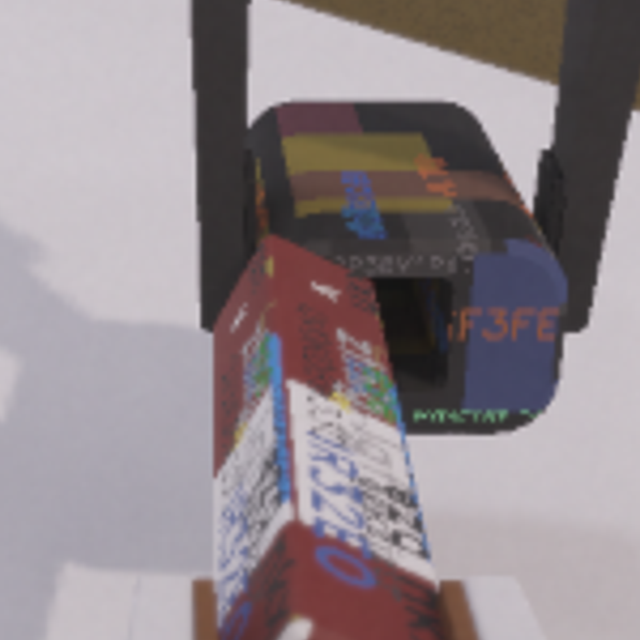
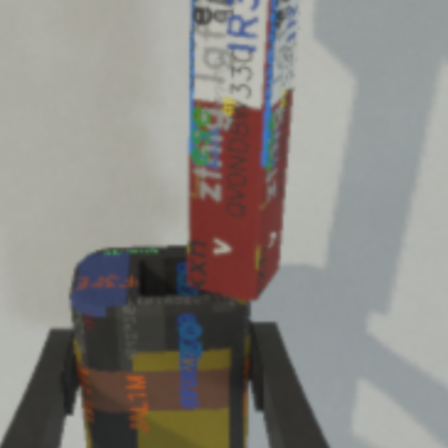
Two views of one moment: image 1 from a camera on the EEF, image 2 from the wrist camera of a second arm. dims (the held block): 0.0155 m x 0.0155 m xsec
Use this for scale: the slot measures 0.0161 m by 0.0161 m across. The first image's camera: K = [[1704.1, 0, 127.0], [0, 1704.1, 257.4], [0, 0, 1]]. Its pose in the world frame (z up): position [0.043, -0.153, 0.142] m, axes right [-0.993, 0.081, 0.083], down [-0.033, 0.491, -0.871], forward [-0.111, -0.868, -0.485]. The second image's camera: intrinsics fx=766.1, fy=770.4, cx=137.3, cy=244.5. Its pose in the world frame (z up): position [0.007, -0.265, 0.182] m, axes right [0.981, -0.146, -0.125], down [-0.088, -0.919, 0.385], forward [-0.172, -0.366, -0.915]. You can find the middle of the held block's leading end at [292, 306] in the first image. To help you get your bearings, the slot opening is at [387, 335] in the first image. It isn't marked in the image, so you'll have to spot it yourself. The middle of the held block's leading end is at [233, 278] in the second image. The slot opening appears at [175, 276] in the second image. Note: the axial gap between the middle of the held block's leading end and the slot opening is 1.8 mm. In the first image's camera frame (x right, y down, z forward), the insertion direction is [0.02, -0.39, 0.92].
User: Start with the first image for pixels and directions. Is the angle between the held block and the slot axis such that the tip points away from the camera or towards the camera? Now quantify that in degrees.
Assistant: away, 1 degree
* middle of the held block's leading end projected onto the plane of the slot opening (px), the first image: [291, 300]
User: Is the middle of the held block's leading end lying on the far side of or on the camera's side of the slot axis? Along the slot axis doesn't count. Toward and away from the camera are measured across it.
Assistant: camera's side
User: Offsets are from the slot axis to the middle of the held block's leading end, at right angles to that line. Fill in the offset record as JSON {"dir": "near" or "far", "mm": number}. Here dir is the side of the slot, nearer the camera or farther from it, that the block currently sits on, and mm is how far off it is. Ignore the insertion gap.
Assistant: {"dir": "near", "mm": 7.8}
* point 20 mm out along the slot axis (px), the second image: [172, 192]
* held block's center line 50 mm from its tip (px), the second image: [244, 39]
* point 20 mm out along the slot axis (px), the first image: [408, 408]
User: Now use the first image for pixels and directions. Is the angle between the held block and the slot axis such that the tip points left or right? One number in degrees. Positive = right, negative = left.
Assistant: 2
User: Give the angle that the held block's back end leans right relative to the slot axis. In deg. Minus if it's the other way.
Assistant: -2
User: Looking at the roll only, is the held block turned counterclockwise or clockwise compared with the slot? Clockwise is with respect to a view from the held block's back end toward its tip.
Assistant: clockwise
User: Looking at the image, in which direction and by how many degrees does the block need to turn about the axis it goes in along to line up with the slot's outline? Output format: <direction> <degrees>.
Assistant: counterclockwise 26
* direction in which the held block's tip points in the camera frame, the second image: [0.02, 0.87, 0.49]
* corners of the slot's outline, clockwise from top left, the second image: [139, 258], [210, 256], [214, 294], [137, 297]
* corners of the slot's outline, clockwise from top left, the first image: [326, 277], [454, 277], [446, 391], [321, 391]
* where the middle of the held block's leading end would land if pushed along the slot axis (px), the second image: [233, 286]
